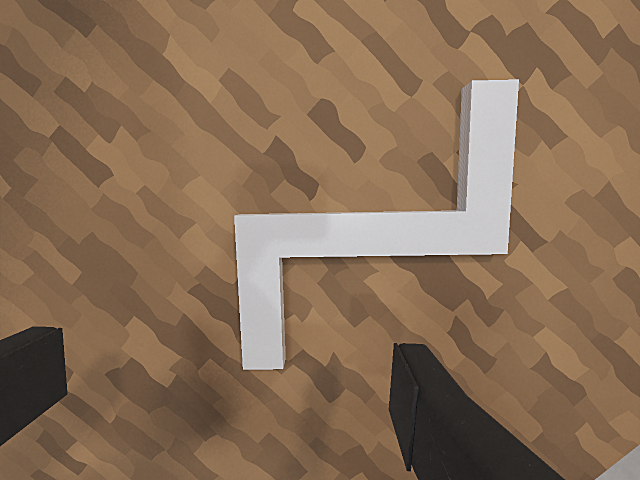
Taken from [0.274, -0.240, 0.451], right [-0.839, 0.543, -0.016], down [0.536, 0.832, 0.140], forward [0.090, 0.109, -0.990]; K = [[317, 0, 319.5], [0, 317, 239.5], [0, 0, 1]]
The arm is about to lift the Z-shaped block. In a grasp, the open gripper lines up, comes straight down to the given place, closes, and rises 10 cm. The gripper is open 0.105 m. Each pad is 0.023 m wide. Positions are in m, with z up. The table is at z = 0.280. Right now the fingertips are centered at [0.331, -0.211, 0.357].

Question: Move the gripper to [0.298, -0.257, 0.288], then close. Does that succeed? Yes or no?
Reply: No

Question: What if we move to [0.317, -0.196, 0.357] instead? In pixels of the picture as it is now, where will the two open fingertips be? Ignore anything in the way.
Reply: [125, 376] and [450, 391]
